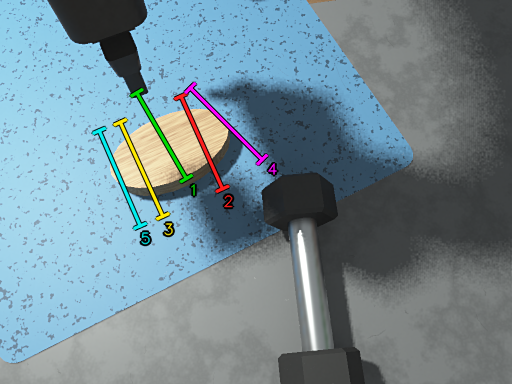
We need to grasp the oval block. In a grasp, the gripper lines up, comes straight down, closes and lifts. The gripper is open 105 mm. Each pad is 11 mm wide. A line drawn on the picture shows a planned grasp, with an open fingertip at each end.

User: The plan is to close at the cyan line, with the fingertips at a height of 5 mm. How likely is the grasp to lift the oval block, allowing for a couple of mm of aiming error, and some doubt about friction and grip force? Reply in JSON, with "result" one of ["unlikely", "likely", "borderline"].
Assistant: {"result": "unlikely"}
